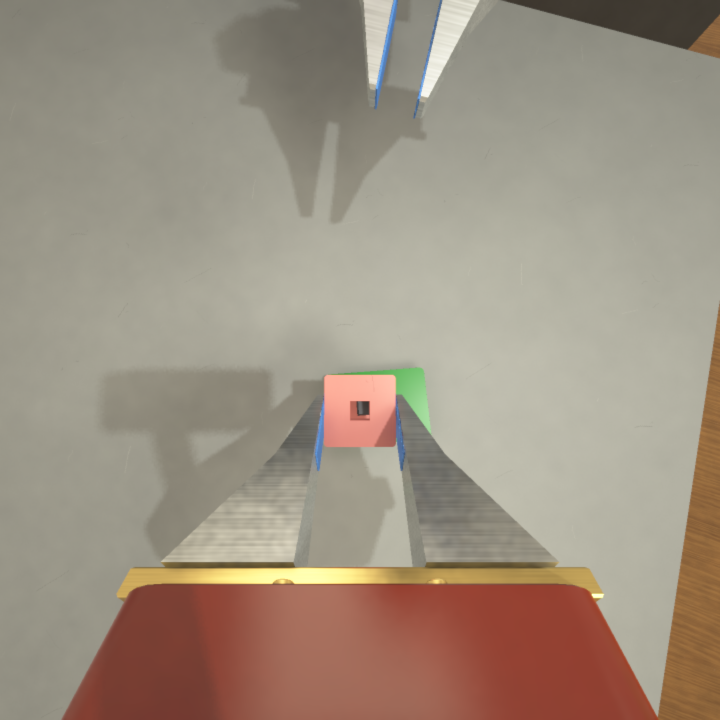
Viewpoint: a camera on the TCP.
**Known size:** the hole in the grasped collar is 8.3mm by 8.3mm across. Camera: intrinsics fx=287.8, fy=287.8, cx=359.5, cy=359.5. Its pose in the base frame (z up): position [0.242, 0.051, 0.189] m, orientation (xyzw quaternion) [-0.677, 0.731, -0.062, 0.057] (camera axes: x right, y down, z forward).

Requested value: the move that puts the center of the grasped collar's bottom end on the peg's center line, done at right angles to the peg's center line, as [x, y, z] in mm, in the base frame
[0.8, -2.3, 0.0]
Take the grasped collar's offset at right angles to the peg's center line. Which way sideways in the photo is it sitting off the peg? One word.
left
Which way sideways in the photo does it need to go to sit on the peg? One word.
right
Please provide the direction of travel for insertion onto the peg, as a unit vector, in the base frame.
[0.00, 0.00, -1.00]
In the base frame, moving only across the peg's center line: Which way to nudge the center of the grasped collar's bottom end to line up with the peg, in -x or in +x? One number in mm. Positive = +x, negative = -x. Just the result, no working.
0.8
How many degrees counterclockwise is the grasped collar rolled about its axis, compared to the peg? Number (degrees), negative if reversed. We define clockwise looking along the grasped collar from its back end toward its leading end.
-4
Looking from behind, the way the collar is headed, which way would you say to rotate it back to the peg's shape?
Counterclockwise.
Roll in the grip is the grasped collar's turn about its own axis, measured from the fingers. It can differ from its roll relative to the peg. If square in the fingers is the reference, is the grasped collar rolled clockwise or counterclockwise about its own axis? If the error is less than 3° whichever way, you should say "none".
none
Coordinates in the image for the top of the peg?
(364, 407)
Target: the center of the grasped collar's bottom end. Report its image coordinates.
(360, 409)
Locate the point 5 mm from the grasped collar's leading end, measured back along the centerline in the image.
(359, 410)
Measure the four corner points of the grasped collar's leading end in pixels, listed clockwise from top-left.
(325, 374), (394, 374), (394, 443), (325, 443)
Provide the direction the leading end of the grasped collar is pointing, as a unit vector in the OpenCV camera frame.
[0.00, 0.04, 1.00]
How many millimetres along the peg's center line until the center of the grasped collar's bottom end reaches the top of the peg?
Unclear from nearly end-on: roughly 0 to 13 mm. A look from the side would settle it.
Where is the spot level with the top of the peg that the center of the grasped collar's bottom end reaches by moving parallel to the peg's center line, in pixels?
(360, 409)
